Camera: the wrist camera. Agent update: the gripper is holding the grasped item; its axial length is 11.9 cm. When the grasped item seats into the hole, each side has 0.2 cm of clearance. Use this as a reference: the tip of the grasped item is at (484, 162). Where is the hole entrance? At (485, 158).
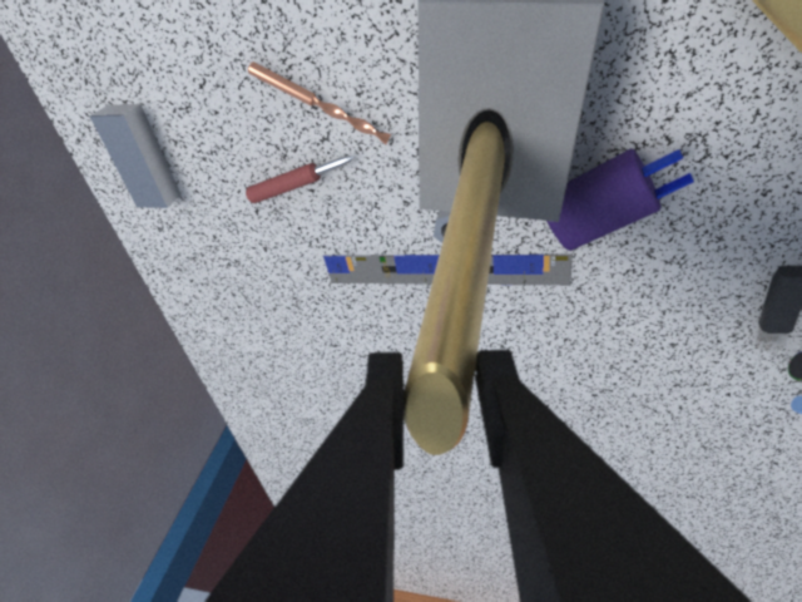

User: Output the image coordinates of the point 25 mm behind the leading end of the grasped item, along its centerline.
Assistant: (478, 196)
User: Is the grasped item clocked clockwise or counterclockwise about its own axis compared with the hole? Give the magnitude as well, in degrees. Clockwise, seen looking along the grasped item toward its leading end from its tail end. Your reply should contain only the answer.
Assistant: 0 degrees
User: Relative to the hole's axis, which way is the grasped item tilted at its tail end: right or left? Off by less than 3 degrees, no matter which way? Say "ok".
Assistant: ok
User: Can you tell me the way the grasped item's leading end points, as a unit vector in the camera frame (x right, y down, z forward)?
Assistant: [0.21, -0.66, 0.72]
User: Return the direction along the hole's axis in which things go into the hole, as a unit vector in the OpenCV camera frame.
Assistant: [0.21, -0.66, 0.72]
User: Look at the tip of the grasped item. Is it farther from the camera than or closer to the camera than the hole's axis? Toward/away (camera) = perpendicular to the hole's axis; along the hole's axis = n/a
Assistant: Farther
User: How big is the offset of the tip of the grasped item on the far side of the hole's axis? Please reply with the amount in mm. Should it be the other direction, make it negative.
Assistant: 1.6
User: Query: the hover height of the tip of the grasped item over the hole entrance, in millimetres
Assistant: 0.2
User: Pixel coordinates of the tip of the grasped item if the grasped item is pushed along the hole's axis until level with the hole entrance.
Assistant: (484, 162)
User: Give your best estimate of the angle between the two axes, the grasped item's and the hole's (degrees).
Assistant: 0
